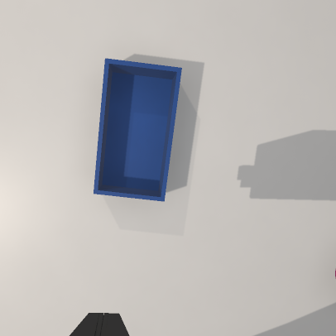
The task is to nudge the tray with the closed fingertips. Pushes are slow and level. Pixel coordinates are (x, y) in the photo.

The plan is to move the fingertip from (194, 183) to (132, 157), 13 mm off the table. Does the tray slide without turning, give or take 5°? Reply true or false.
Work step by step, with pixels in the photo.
In the photo, it goes mostly left.
The center of mass is at (136, 133).
The push's line passes below the center of mass.
Pushing left, below the center of mass, turns it clockwise.
Answer: false
